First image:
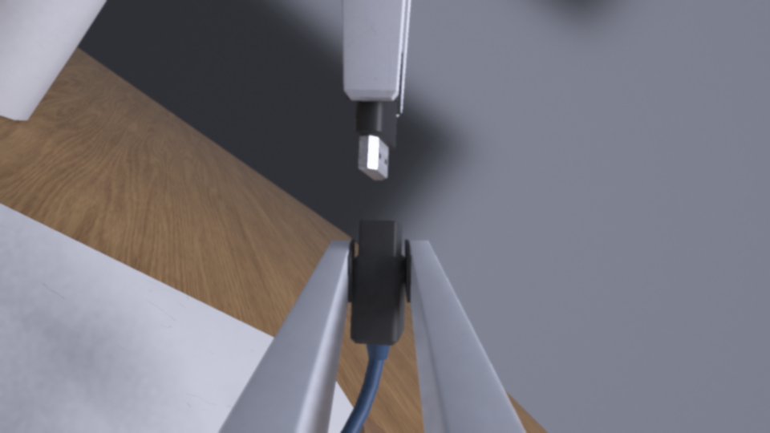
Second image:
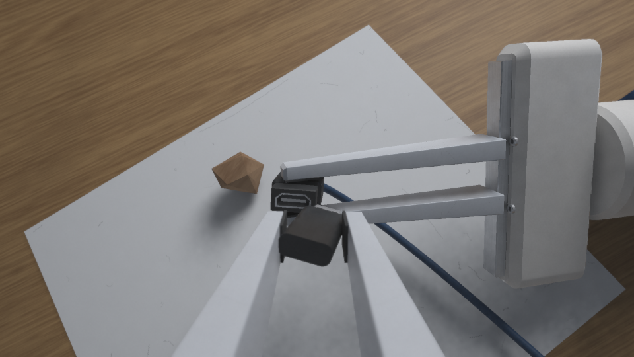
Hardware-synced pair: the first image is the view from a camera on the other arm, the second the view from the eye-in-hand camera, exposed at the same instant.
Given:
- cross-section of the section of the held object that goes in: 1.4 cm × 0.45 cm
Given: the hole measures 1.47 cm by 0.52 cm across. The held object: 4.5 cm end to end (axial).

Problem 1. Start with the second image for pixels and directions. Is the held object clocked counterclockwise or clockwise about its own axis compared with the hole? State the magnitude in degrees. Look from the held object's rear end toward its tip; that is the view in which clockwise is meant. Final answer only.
Clockwise, 9°
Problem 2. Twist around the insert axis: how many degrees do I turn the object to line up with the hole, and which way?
9°, counterclockwise
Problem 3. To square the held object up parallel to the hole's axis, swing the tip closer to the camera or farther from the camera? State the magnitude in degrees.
Farther, 2°
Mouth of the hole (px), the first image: [382, 221]
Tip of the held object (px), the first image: [374, 174]
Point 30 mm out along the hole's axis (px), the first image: [385, 122]
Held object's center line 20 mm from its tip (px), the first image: [377, 104]
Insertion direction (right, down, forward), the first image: [-0.03, 1.00, -0.04]
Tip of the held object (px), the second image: [327, 212]
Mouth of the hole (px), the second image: [293, 200]
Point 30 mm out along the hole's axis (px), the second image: [283, 220]
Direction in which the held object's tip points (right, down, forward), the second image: [0.19, -0.20, 0.96]
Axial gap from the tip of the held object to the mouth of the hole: 12.3 mm
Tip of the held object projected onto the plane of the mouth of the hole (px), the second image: [328, 204]
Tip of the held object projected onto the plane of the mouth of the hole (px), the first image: [372, 219]
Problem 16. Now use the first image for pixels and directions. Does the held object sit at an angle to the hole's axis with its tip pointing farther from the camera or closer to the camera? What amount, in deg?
Closer, 7°
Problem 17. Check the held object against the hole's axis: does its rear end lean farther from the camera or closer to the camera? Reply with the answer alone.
Farther
